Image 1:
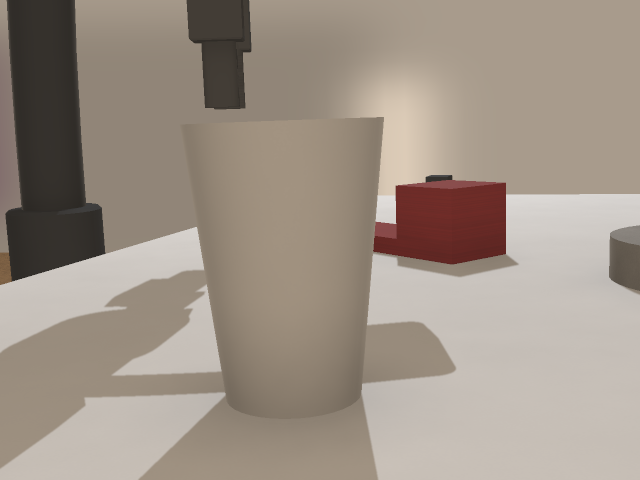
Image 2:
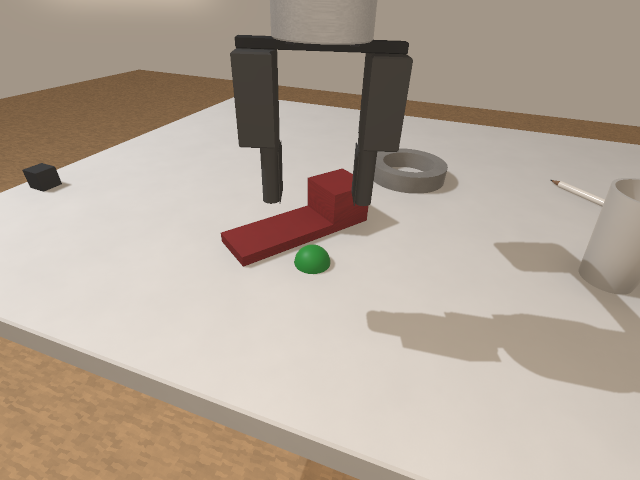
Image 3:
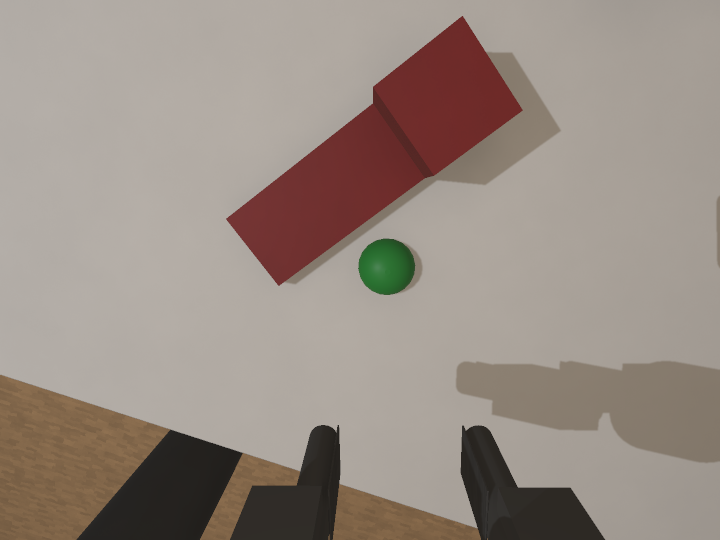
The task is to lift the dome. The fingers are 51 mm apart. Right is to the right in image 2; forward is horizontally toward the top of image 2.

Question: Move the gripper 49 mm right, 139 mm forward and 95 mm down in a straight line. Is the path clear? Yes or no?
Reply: No
